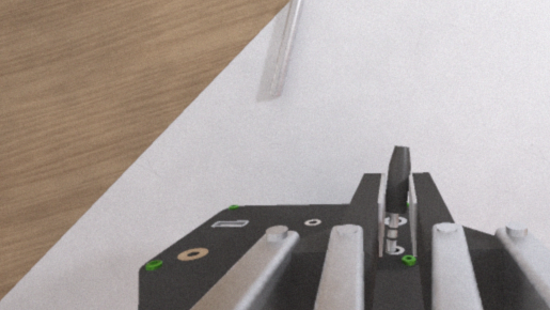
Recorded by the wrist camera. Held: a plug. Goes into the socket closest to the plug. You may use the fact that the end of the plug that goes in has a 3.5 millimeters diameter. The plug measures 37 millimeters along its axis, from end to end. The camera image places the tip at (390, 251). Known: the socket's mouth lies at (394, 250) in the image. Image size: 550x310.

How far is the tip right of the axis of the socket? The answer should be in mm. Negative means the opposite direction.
-2
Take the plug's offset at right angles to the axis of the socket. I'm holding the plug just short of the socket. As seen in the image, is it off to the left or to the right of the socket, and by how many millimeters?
To the left, 2 mm
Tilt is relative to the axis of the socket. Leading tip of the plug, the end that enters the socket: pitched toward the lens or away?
Toward the lens
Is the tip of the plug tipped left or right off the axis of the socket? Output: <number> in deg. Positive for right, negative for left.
-7
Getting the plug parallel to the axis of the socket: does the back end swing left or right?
left
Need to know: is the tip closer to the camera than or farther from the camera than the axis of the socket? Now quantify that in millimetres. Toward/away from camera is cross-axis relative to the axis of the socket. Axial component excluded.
2 mm closer
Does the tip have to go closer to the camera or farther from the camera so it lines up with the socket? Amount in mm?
2 mm farther
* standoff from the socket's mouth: 0 mm
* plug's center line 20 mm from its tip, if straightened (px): (389, 195)
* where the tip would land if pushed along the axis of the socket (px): (390, 252)
